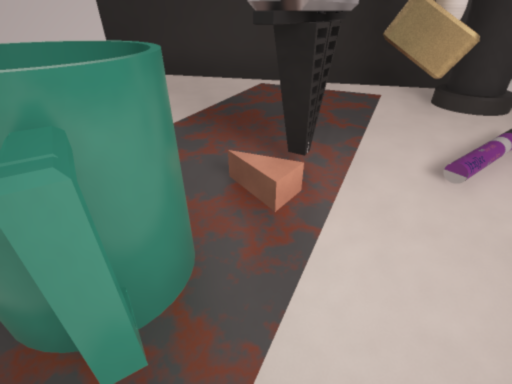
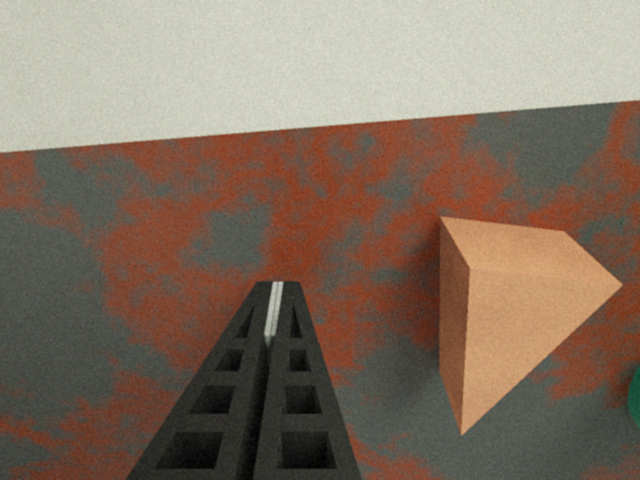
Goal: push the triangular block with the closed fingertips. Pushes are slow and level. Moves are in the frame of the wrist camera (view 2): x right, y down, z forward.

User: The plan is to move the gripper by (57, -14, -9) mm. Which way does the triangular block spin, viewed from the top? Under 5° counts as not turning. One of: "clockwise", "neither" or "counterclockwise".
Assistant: clockwise

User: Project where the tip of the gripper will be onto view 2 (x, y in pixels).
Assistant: (523, 248)

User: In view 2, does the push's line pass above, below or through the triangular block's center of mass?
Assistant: Above it
